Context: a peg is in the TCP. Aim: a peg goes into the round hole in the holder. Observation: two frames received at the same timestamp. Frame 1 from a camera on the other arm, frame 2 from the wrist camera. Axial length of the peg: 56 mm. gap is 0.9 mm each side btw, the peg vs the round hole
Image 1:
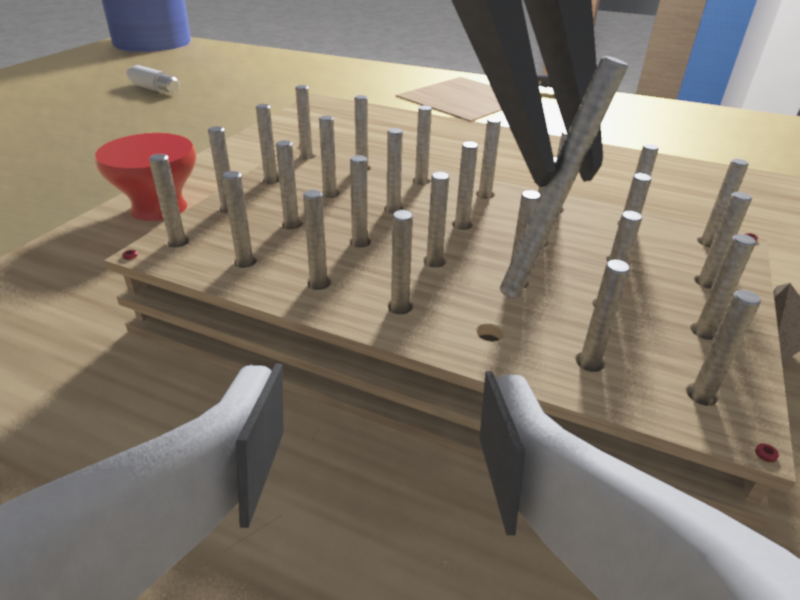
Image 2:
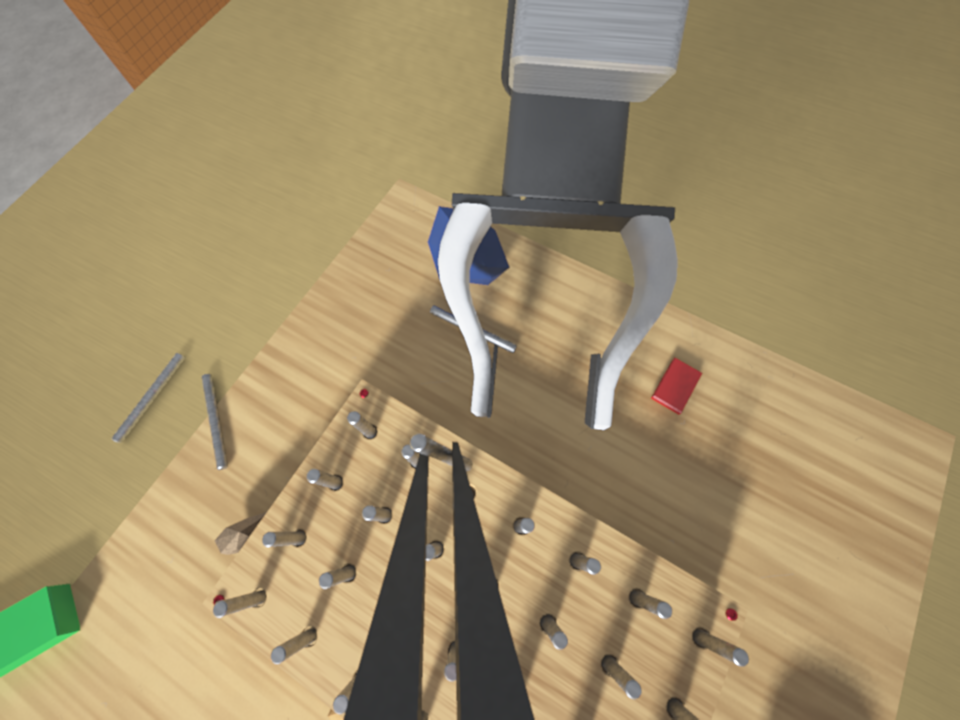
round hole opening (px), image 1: (490, 332)
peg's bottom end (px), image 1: (509, 292)
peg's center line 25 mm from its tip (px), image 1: (550, 202)
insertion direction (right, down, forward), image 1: [-0.03, 0.81, 0.59]
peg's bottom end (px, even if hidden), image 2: (466, 464)
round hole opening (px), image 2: (468, 492)
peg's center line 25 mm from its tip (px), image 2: (448, 456)
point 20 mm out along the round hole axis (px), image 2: (466, 489)
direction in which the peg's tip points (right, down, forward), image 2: [0.27, 0.35, 0.90]
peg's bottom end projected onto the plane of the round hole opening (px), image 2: (468, 470)
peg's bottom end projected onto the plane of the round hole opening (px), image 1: (498, 355)

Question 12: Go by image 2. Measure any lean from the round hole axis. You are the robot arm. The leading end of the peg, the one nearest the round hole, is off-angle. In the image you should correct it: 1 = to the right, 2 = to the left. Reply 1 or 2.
2

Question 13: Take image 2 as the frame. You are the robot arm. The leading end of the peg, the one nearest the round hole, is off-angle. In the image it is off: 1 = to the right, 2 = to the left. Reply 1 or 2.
1

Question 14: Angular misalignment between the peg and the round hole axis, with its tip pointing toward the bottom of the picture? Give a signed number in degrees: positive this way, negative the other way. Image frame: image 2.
0

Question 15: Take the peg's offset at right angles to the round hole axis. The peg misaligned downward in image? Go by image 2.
No
